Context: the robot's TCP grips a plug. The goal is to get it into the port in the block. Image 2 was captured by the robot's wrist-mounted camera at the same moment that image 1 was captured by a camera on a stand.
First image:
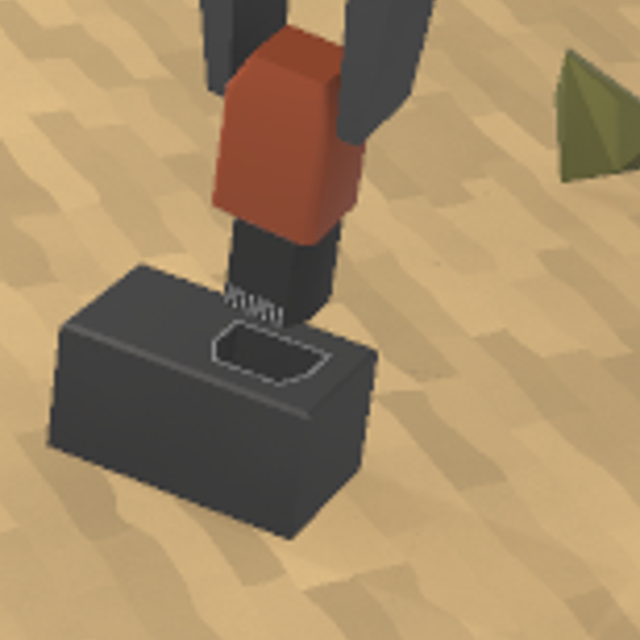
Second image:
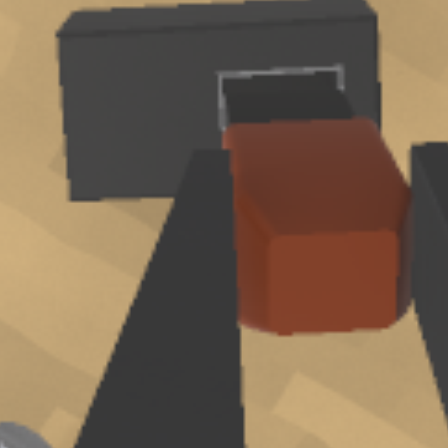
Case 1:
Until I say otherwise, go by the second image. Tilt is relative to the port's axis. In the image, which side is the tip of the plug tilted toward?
Left
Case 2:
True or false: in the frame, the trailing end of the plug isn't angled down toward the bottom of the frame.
False
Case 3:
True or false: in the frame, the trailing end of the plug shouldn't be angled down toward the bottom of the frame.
True
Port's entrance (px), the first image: (264, 354)
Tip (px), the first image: (270, 300)
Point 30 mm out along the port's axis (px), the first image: (289, 184)
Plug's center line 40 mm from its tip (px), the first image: (302, 82)
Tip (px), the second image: (283, 131)
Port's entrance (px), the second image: (282, 115)
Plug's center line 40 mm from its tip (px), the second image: (326, 261)
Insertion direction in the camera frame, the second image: [0.00, -0.13, 0.99]
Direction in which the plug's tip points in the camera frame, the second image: [-0.05, -0.23, 0.97]
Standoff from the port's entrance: 9.7 mm
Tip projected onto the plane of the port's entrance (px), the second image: (280, 115)
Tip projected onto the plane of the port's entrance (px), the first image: (263, 354)
